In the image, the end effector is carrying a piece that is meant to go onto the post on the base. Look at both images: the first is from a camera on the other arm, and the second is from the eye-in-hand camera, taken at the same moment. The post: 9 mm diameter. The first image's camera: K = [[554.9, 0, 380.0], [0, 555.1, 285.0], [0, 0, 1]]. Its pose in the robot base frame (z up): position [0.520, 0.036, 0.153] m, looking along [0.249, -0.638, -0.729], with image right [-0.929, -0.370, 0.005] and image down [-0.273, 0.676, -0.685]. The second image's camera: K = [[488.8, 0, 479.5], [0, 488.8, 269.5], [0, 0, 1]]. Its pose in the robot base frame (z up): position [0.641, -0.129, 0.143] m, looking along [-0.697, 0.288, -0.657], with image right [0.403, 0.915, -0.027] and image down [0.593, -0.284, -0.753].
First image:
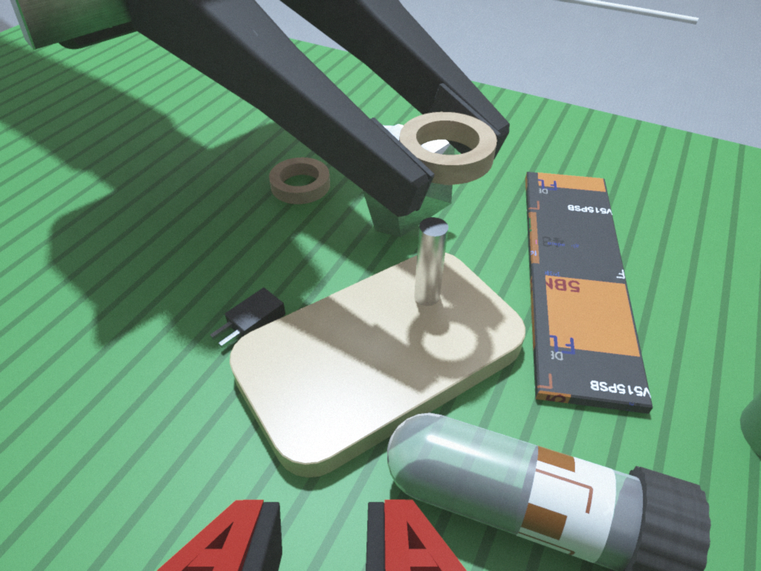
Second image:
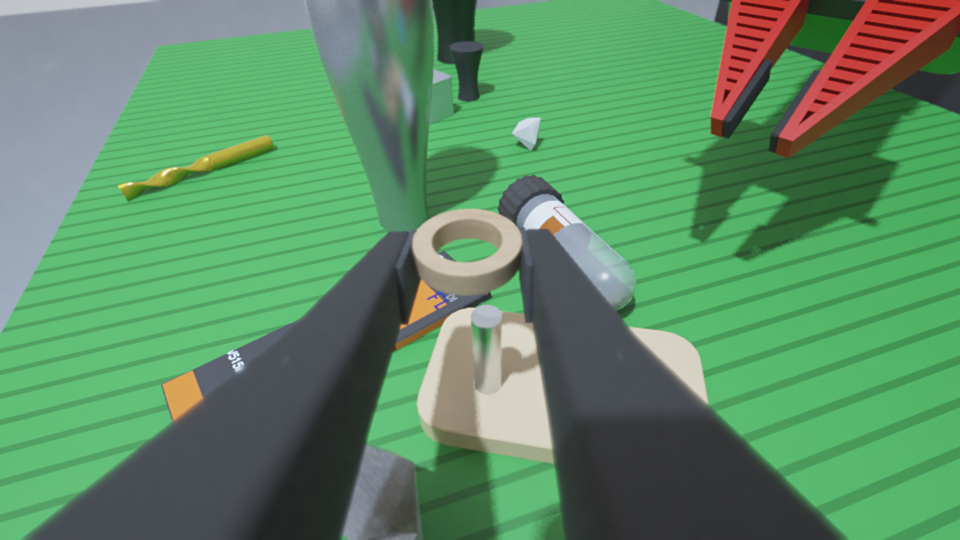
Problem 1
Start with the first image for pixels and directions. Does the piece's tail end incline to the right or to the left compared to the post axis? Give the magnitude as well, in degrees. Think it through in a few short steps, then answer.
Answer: Lower end at (445, 156)
10 mm back along its center line: (449, 125)
If it were straight, that would be at (449, 125)
The difference has a component of 0.0 px to the right
At about 3.72 px/mm, that's 0.0 / 3.72 = 0.0 mm
Its tail end leans asin(0.0 / 10) = 0° that way
Answer: 0 degrees

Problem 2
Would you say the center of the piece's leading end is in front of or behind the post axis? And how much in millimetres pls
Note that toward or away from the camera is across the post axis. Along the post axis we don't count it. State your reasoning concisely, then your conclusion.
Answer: The first image: lower end at (445, 156), post at (433, 226)
The second image: lower end at (468, 259), post at (486, 316)
Let g be the gap along the axis, d the offset away from the first image's camera, and s the offset to the right in the first image
s ≈ 1.4 mm
In the first image it looks 19.8 mm out along the axis: 0.76 g + 0.65 d = 19.8
In the second image it looks 14.4 mm out along the axis: 0.69 g - 0.44 d + 0.58 s = 14.4
Solving: g = 22.4 mm, d = 4.3 mm
Answer: behind, 4.3 mm

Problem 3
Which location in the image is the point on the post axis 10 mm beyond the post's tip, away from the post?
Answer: (436, 200)

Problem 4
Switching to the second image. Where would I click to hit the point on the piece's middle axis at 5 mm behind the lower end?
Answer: (467, 244)

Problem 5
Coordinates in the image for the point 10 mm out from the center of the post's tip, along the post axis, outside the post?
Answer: (485, 290)

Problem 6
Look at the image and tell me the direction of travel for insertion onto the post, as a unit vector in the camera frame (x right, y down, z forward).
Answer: [0.03, 0.75, 0.66]

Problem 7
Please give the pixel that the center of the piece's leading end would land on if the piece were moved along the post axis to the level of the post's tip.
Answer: (471, 320)

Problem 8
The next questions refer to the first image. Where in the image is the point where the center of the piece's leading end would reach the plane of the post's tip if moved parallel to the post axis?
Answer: (439, 218)

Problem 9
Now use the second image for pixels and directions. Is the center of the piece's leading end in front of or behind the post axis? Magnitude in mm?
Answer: in front, 1.4 mm

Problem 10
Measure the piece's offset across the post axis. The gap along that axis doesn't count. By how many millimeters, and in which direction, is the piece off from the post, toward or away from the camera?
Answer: 1.4 mm toward the camera

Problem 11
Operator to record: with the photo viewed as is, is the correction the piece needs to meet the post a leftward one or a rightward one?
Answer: Rightward

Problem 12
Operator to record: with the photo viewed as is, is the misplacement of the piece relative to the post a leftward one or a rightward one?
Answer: Leftward

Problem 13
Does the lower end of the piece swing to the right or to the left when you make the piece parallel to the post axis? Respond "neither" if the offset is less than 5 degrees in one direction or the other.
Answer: neither
